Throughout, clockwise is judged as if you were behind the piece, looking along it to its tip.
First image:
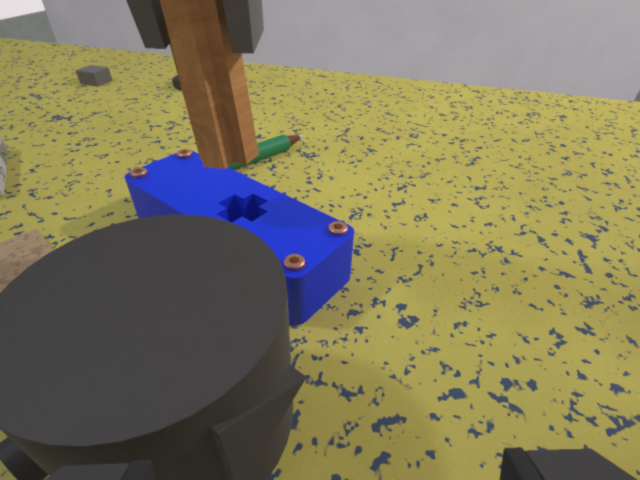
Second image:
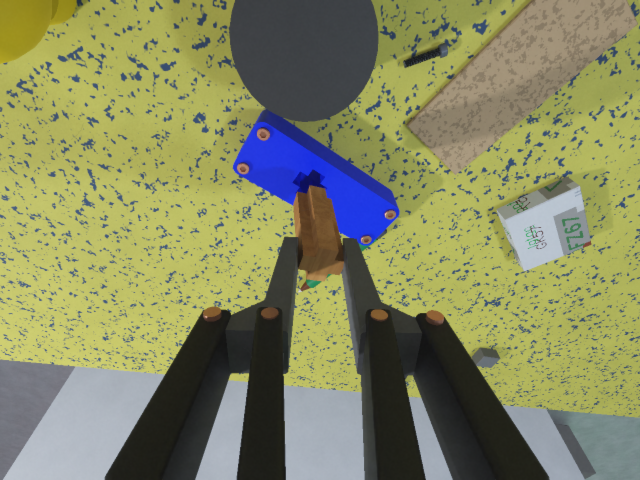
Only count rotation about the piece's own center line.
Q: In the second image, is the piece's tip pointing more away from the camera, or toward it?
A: away

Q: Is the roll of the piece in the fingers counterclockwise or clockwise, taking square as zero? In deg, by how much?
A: clockwise, 16°

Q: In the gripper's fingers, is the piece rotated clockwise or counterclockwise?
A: clockwise
